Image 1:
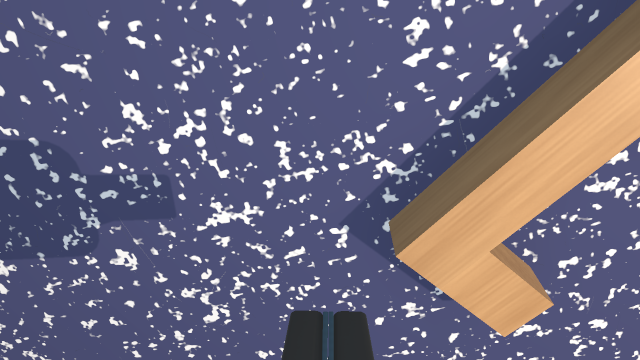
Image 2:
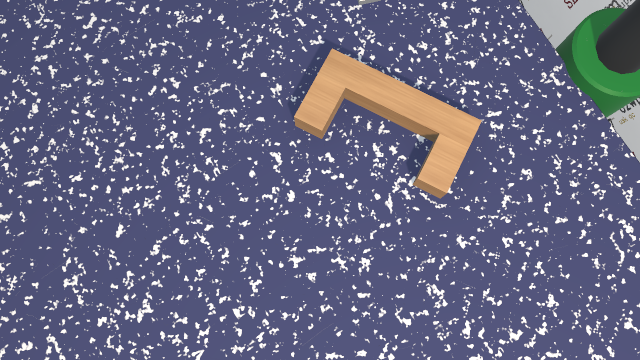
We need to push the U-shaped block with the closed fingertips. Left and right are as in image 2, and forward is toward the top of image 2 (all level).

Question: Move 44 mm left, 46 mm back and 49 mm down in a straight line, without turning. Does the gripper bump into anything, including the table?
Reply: No
